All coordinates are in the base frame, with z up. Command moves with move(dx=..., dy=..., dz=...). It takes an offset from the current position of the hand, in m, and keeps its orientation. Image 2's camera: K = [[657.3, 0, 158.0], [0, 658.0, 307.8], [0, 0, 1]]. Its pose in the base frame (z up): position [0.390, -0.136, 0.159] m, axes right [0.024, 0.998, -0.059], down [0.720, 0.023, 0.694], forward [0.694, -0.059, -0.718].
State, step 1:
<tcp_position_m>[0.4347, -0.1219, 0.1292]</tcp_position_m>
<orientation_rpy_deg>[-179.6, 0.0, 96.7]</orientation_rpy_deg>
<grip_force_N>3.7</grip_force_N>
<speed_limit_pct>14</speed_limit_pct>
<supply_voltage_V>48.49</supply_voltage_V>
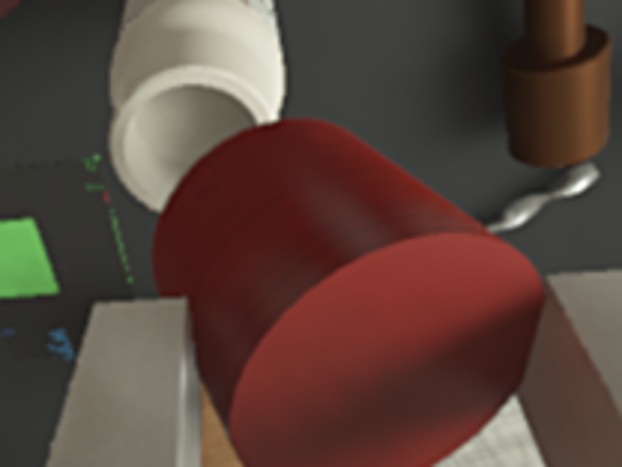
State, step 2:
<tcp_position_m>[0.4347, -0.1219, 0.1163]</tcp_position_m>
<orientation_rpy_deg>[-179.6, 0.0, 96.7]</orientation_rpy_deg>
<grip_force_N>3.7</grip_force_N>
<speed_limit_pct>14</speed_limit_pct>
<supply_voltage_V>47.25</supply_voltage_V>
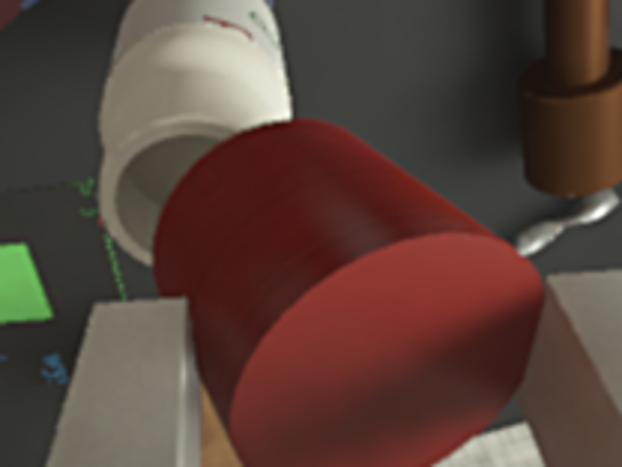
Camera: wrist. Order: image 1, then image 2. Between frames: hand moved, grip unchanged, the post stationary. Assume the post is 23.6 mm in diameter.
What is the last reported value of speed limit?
14%
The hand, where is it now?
[0.4347, -0.1219, 0.1163]
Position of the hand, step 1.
[0.4347, -0.1219, 0.1292]
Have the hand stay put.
move(dx=0.0000, dy=0.0000, dz=0.0000)
